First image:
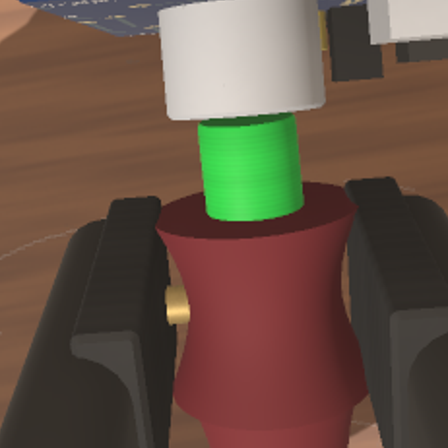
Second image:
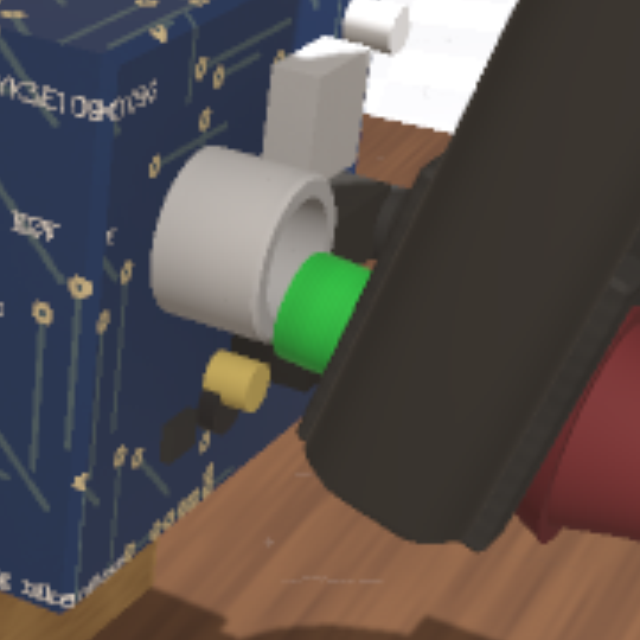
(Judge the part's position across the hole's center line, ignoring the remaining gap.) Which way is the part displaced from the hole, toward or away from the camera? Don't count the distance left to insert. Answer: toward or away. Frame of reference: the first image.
away
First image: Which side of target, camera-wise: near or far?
Far.
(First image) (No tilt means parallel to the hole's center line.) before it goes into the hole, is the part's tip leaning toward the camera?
yes
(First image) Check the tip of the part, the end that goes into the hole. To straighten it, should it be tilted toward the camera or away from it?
Away from it
